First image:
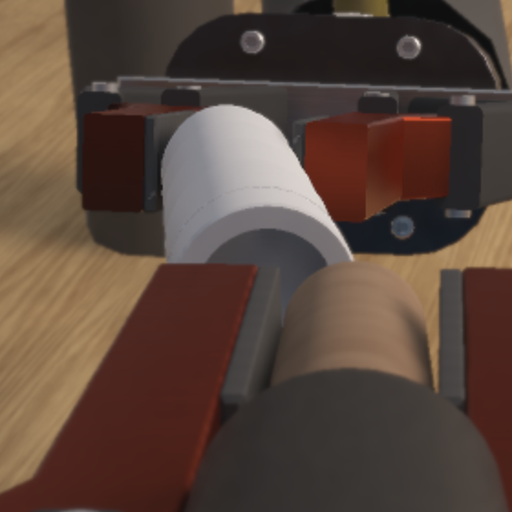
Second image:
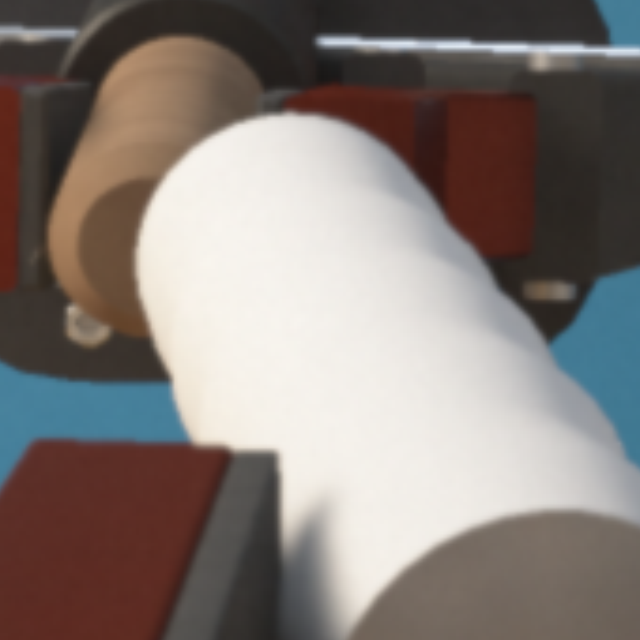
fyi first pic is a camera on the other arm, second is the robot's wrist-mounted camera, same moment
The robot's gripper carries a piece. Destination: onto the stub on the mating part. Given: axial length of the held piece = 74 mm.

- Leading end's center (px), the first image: [265, 296]
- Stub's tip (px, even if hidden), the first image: [354, 323]
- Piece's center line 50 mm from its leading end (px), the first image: [235, 194]
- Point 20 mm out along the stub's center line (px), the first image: [356, 270]
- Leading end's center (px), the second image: [288, 258]
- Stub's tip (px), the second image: [151, 247]
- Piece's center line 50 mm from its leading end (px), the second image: [432, 519]
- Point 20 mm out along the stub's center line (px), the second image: [130, 331]
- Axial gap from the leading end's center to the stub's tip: 6.2 mm
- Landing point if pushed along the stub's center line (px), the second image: [289, 235]
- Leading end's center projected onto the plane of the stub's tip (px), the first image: [261, 314]
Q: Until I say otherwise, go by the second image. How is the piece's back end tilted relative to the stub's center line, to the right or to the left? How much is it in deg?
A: Right, 9°
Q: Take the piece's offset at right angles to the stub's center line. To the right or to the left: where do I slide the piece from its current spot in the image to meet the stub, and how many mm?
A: To the left, 9.1 mm
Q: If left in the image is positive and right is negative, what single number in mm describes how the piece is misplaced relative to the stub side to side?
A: -9.1 mm
